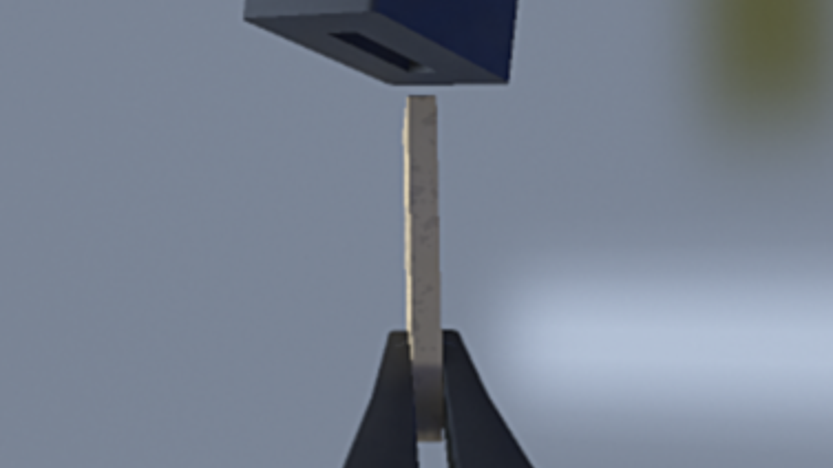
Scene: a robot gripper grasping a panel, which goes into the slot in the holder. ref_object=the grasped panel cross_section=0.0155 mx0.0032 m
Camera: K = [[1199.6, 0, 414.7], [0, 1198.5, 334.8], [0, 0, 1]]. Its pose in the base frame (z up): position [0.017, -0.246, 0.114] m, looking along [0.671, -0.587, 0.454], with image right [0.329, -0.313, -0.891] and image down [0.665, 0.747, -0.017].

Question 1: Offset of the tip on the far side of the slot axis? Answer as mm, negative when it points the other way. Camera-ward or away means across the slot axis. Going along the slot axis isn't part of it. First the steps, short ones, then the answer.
Tip at (419, 113), slot at (384, 53)
Gap along the axis ≈ 3.5 mm
Pushed straight in, it lands at (422, 82)
Its miss has a component of 24.4 px further from the camera
Scale that way ≈ 2.0 px/mm
Offset = 24.4 / 2.0 = 12.2 mm
Answer: 12.2

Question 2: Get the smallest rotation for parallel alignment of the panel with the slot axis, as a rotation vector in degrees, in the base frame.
[7, -5, 0]

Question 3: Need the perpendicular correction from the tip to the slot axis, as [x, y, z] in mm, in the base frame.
[-9.9, 8.2, -2.0]

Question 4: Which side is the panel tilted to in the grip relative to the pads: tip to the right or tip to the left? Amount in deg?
0 degrees

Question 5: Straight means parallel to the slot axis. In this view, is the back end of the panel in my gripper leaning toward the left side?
No

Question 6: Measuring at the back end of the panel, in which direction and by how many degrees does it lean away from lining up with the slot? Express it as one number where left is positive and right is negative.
-7°

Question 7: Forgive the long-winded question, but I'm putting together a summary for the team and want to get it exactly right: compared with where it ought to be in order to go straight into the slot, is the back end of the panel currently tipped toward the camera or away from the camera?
Toward

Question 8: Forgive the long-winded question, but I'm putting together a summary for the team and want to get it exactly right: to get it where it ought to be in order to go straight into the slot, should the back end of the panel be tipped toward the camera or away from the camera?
Away

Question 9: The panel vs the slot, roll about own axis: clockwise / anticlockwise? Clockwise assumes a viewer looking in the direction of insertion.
Clockwise

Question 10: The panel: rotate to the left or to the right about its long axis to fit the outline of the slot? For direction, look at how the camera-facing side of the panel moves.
Left
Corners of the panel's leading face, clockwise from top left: (407, 94), (436, 94), (429, 129), (403, 129)
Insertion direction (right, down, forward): [0.11, -0.99, 0.00]
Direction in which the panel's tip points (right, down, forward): [-0.02, -1.00, 0.07]
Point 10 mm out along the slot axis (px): (373, 149)
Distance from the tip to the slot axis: 13.0 mm
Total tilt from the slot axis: 8 degrees
